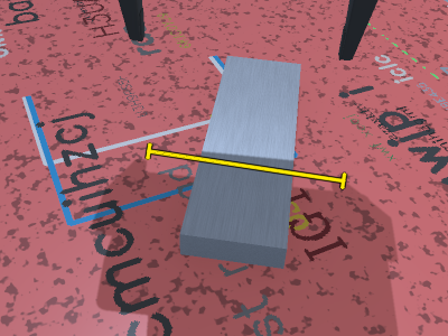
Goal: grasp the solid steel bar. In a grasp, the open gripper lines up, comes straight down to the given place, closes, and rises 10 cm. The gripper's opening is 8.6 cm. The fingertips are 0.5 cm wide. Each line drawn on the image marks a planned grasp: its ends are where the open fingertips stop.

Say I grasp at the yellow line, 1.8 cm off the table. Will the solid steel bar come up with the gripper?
No.
